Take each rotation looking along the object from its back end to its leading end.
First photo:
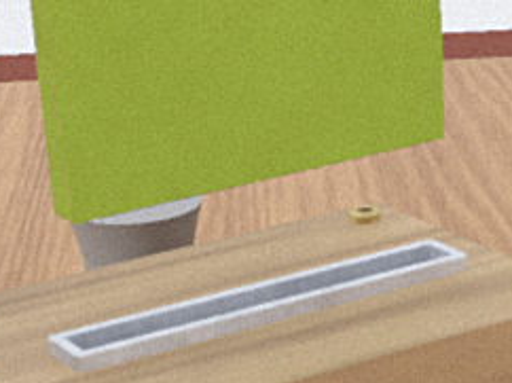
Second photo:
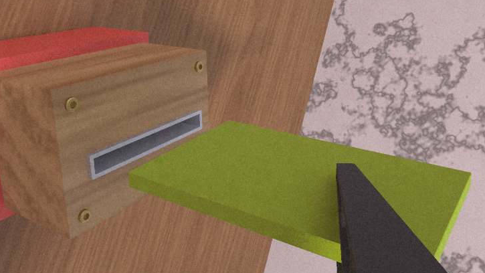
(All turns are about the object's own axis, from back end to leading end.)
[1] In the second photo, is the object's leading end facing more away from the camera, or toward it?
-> away
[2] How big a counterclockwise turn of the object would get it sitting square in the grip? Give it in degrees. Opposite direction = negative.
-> 0
